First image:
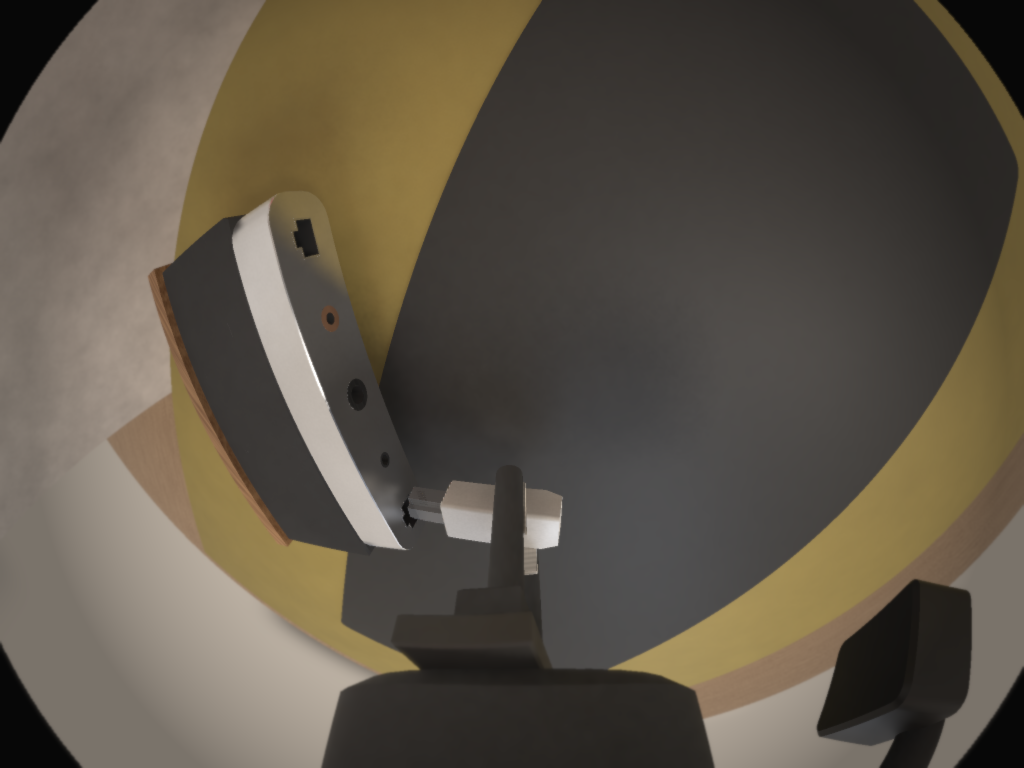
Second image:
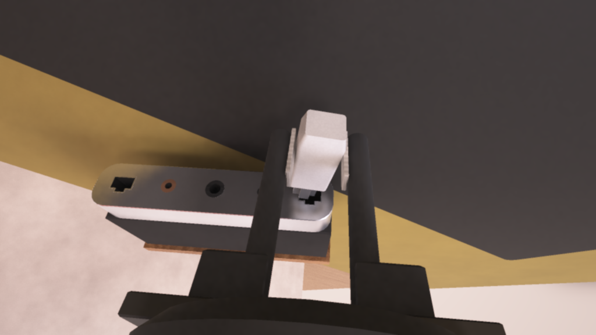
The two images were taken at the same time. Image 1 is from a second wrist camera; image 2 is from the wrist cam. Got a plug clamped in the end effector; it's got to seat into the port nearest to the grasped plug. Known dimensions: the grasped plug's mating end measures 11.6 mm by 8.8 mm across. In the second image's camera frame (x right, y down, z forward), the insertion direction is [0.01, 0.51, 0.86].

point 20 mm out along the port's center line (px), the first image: (455, 514)
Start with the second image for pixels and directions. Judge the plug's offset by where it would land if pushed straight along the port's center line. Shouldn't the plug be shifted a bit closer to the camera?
Yes
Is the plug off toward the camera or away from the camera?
away from the camera
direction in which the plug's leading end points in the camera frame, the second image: [-0.14, 0.49, 0.86]
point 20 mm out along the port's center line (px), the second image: (310, 177)
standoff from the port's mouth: 2 mm
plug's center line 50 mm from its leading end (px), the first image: (541, 519)
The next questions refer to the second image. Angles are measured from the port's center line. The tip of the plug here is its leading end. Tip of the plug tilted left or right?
Left
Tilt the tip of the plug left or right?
Right
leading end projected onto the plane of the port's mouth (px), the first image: (409, 502)
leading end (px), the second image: (303, 189)
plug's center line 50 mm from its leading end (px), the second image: (322, 135)
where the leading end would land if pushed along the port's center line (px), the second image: (303, 191)
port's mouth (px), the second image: (310, 195)
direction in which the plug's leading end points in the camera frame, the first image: [-0.98, -0.05, 0.17]
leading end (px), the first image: (413, 502)
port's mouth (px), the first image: (410, 512)
